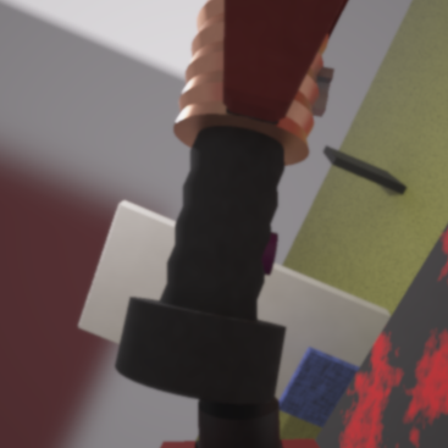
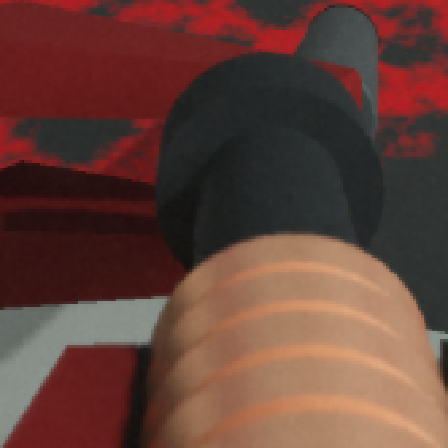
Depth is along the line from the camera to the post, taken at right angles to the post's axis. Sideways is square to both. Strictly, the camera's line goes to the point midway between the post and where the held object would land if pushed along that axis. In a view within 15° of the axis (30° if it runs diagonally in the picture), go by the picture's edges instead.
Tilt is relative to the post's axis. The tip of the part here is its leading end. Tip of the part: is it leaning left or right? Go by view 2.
Left.
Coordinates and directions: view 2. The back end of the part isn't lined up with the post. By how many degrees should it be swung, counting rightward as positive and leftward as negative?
-13°
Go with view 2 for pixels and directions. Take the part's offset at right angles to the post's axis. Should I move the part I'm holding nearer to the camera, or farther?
I should move it farther.
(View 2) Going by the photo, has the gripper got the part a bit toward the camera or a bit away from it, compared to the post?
A bit toward the camera, 4.5 mm.
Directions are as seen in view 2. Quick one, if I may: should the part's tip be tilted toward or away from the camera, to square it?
Away
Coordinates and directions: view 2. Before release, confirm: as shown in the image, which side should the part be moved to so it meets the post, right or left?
Right
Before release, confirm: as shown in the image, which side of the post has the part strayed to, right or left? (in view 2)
Left
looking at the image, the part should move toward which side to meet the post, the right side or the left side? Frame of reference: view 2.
the right side
